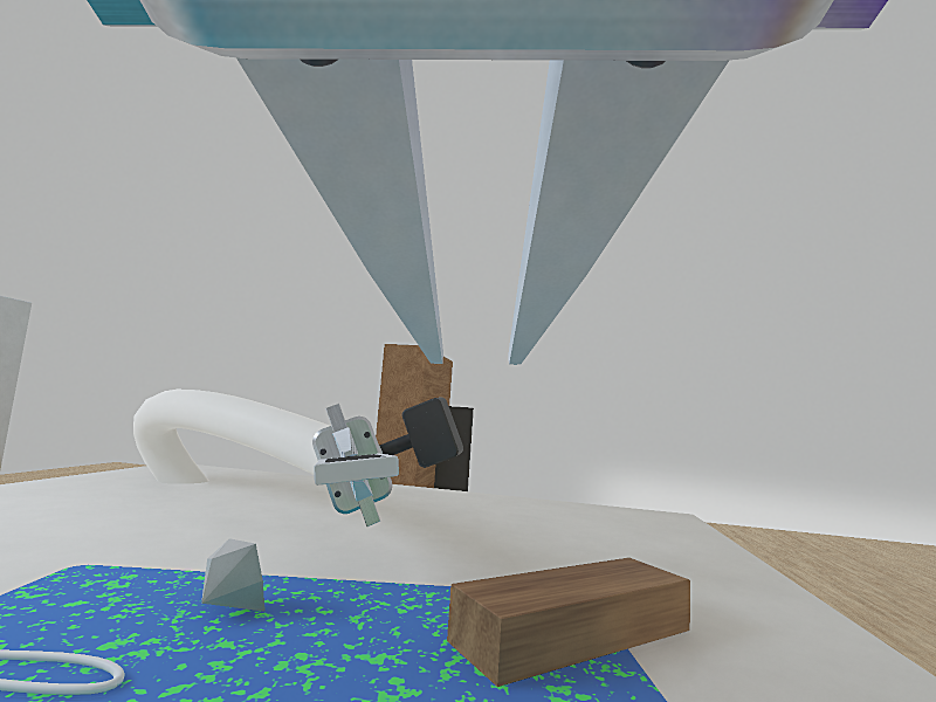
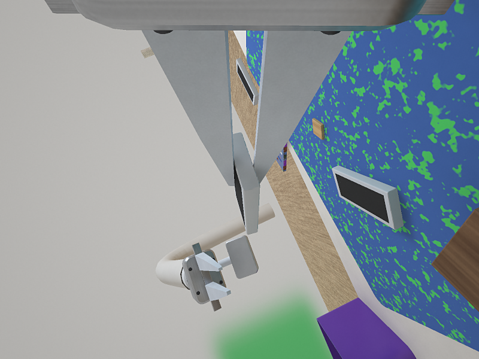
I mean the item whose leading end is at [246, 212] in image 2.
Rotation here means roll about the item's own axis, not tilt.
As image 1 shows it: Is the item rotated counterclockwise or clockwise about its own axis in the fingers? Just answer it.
clockwise
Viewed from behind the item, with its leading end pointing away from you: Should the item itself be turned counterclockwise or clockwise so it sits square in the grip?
clockwise
